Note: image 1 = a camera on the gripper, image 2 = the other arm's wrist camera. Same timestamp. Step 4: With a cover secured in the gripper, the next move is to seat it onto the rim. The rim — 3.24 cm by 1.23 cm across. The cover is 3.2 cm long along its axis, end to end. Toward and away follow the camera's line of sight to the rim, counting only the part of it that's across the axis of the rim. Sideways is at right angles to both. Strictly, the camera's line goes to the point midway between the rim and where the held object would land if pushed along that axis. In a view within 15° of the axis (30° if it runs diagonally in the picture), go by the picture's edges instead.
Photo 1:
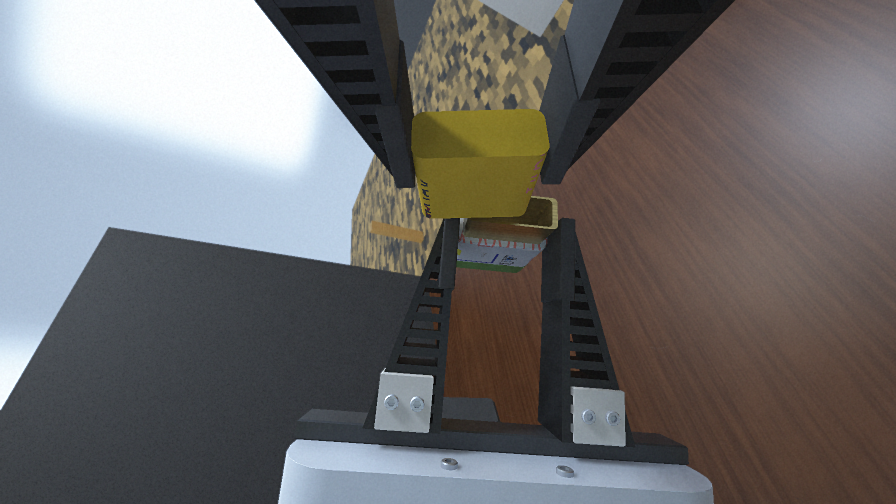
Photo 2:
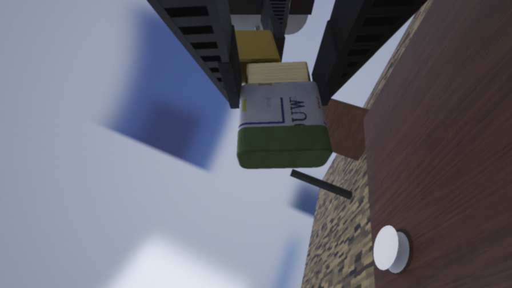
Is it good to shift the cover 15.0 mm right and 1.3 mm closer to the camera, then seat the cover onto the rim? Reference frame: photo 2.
Not yet. Tilt the cover's rear end 6° right and 5° closer to the camera, pivoting on its leading end. Twist it 5° clockwise, as seen from its rear end. Then make that move, and push it straight on.
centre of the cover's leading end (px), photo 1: (473, 198)
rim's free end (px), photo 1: (513, 209)
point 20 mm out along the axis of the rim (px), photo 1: (530, 181)
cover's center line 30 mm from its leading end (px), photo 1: (478, 138)
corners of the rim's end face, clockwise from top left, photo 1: (469, 189), (557, 198), (558, 229), (467, 220)
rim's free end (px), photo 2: (276, 72)
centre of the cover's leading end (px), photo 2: (249, 72)
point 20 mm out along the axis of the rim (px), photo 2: (274, 49)
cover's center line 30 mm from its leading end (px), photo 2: (245, 44)
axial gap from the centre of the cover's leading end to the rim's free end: 2.4 mm
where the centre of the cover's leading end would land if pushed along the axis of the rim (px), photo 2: (248, 75)
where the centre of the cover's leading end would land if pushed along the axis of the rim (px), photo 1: (472, 201)
